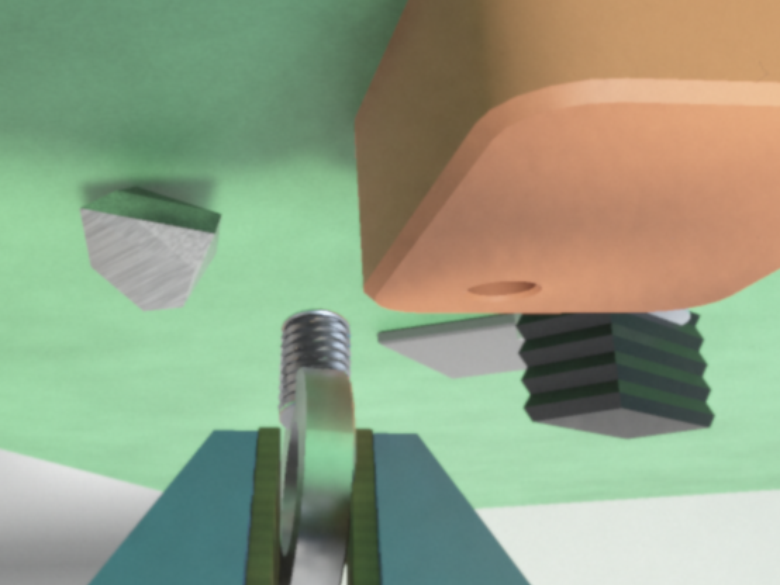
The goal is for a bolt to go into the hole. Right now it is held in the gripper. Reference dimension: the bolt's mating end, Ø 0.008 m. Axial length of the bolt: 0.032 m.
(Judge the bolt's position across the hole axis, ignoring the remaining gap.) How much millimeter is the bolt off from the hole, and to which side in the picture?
22.3 mm to the left
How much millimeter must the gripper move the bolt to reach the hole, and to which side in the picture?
22.3 mm to the right
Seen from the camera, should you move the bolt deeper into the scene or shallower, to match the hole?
Deeper
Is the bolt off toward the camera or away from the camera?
toward the camera
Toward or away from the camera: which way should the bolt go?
Away from the camera
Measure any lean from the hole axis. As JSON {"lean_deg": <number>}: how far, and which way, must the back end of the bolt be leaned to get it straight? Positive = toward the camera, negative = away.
{"lean_deg": -20.6}
